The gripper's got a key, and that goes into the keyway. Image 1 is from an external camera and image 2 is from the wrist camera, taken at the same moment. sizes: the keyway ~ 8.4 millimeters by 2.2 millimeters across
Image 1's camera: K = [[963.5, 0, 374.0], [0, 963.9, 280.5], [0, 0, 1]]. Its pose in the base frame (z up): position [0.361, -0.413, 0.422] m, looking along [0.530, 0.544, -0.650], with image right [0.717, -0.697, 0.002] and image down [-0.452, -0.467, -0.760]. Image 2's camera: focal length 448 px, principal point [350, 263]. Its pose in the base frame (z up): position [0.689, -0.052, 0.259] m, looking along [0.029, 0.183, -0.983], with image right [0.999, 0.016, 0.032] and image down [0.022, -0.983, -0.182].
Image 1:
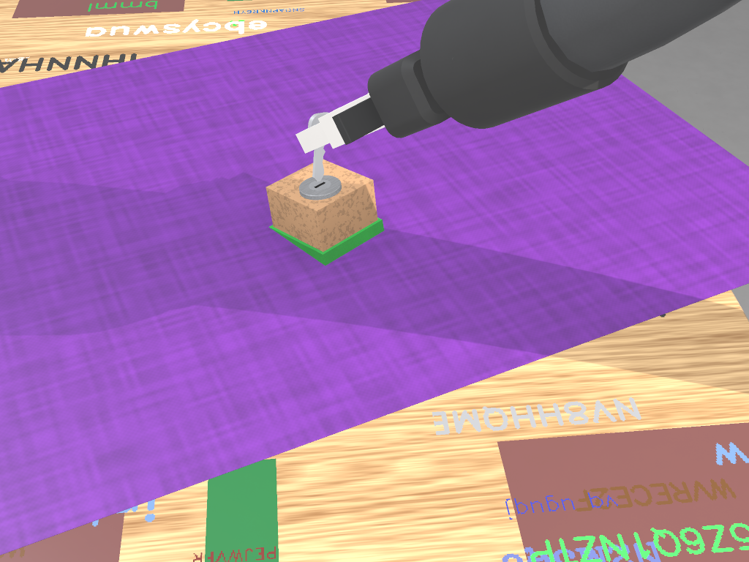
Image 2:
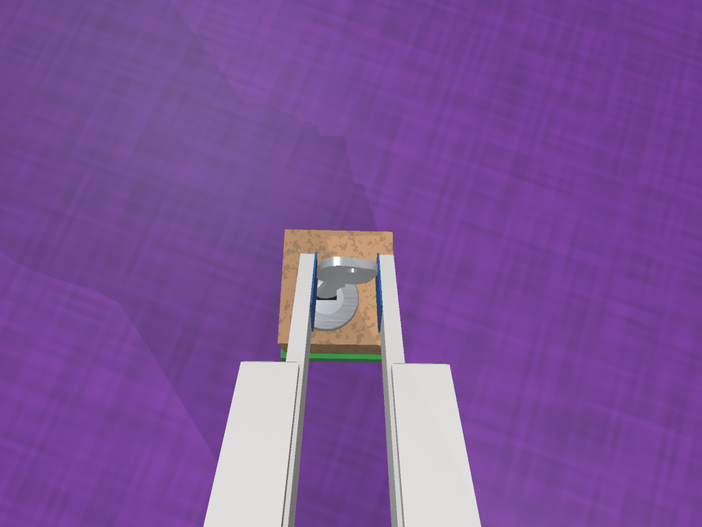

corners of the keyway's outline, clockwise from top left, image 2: [316, 294], [336, 295], [336, 300], [316, 300]
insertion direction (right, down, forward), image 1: [0.10, 0.82, 0.56]
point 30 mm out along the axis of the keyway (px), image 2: [325, 276]
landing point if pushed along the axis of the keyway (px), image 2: [323, 298]
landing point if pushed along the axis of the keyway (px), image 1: [318, 185]
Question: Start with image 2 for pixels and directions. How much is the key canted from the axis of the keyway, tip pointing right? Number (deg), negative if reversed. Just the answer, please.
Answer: -15
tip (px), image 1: [318, 181]
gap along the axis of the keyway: 3 mm
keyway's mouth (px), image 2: [326, 297]
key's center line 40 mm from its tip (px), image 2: [352, 265]
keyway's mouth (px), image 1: [319, 185]
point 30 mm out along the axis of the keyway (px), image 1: [313, 142]
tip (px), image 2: [323, 295]
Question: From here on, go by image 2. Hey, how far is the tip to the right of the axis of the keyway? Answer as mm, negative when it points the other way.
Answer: -1
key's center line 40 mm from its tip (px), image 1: [322, 118]
